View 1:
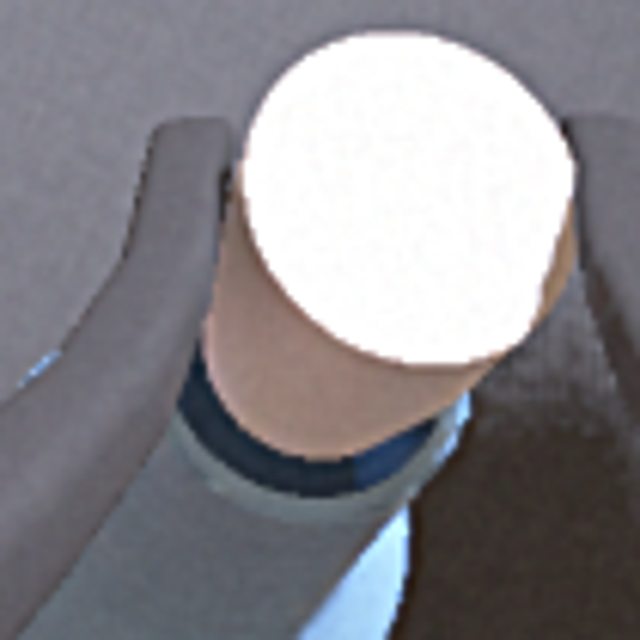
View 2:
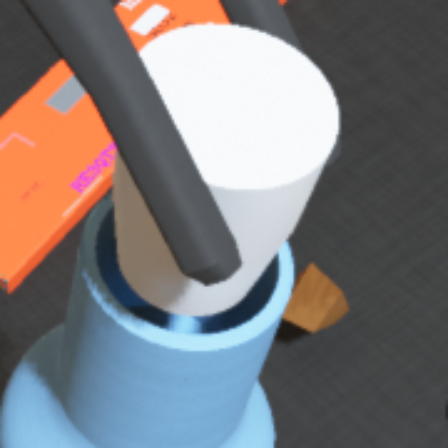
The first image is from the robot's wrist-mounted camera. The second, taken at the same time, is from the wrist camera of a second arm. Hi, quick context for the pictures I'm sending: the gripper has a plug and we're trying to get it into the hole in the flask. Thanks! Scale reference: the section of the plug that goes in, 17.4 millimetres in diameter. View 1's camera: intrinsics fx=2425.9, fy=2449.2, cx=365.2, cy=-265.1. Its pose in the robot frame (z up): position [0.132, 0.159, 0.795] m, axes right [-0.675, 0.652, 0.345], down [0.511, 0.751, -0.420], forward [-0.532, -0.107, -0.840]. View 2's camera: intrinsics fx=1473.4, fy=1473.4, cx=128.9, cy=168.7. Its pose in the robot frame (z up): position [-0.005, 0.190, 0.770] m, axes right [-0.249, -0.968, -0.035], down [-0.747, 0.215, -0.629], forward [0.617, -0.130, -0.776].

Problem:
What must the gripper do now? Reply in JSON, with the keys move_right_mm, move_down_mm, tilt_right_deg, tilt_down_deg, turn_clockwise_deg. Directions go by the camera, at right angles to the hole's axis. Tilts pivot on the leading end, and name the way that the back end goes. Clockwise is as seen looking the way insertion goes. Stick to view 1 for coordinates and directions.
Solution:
{"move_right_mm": -0.3, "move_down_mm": 0.0, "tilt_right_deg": 0, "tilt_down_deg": 0, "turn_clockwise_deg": 0}

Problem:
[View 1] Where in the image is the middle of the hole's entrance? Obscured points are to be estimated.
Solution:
(307, 348)

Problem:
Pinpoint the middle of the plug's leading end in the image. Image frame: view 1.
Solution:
(313, 347)

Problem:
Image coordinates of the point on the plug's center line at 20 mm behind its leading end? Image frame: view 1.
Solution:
(403, 211)

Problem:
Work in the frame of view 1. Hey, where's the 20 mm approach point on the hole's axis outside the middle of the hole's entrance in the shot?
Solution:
(397, 212)

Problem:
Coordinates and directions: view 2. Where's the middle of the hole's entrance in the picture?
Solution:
(188, 255)

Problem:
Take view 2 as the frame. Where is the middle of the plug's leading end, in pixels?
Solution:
(187, 256)

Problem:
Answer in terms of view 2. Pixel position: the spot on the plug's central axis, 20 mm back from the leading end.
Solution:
(226, 122)

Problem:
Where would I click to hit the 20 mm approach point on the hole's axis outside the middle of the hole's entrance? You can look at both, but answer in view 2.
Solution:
(227, 120)

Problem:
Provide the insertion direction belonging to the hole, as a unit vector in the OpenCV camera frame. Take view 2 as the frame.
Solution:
[-0.14, 0.62, 0.77]

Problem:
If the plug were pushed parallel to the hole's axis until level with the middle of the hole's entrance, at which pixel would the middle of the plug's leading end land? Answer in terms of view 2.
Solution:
(186, 257)

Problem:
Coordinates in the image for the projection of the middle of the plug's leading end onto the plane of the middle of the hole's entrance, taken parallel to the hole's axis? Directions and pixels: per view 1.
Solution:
(312, 348)
